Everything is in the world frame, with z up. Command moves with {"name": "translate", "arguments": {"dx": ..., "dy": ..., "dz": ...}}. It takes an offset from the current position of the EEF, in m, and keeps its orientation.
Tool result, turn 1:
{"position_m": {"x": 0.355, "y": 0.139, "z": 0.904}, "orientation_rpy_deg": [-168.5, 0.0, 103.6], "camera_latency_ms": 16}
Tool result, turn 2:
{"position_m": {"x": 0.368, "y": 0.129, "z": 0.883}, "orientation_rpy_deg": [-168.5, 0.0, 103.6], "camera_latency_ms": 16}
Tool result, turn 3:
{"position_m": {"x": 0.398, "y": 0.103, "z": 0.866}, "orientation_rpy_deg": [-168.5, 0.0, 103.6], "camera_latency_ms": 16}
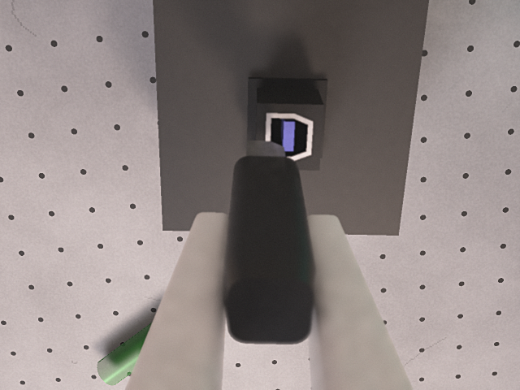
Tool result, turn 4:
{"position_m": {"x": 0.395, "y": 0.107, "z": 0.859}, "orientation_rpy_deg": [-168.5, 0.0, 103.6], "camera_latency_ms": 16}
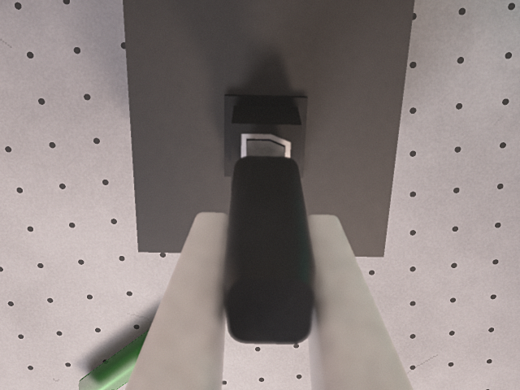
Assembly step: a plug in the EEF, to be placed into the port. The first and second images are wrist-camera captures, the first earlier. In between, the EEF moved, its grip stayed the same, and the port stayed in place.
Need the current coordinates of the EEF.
{"x": 0.395, "y": 0.107, "z": 0.859}

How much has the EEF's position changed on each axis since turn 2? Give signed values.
{"x": 0.027, "y": -0.022, "z": -0.024}
